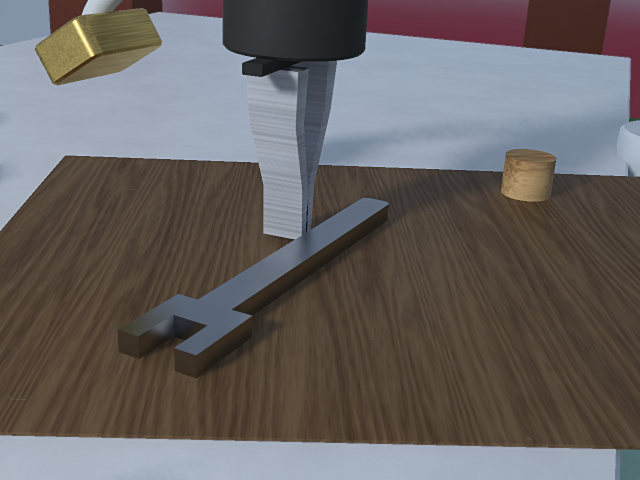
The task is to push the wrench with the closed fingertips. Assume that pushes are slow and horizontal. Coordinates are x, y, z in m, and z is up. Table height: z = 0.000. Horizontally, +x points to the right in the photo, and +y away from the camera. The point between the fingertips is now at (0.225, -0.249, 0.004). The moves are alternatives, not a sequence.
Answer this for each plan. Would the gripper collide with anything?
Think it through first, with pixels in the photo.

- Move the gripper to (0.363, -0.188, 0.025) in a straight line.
Path of the gripper's tip: (287, 233) to (511, 176)
Height above the table: 0.004 m to 0.025 m
After 0.007 m, a finger hits the wrench at (314, 228).
Answer: Yes

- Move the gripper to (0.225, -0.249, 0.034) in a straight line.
Path of the gripper's tip: (287, 233) to (289, 183)
Height above the table: 0.004 m to 0.034 m
Nothing is in the way.
Answer: No

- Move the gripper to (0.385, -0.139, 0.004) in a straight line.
Path of the gripper's tip: (287, 233) to (523, 186)
Height above the table: 0.004 m to 0.004 m
After 0.010 m, a finger hits the wrench at (317, 226).
Answer: Yes

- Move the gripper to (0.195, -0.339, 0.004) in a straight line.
Path of the gripper's tip: (287, 233) to (216, 299)
Height above the table: 0.004 m to 0.004 m
After 0.027 m, a finger hits the wrench at (284, 246).
Answer: Yes
